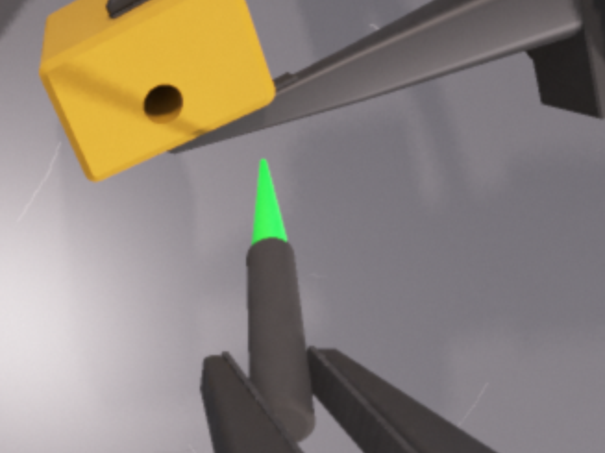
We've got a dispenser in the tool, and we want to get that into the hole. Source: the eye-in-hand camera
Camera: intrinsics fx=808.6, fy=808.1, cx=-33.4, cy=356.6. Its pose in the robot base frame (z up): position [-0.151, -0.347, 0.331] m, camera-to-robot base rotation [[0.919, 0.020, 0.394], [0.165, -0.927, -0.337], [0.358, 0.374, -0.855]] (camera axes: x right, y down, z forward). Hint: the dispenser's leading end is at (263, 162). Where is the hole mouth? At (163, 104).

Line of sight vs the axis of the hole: 14°
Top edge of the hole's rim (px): (165, 83)
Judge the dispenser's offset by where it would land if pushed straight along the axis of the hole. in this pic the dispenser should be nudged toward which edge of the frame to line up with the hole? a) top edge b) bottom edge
a
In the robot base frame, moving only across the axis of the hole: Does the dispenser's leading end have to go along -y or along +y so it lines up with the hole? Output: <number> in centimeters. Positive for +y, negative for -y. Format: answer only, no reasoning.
0.9
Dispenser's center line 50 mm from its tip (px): (270, 259)
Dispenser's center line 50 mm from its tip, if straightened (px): (322, 242)
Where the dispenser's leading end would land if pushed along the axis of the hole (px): (262, 161)
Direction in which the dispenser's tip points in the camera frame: [0.26, -0.55, 0.79]
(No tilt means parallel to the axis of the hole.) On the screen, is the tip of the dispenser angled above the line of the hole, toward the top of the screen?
Yes
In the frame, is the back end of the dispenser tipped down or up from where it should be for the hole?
down
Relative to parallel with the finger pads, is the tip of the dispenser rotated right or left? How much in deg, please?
Right, 19°
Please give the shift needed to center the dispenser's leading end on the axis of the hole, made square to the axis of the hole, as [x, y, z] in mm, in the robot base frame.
[-24.0, 8.6, -9.7]
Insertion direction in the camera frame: [0.10, -0.50, 0.86]
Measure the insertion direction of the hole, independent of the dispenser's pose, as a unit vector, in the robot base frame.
[0.42, 0.19, -0.89]
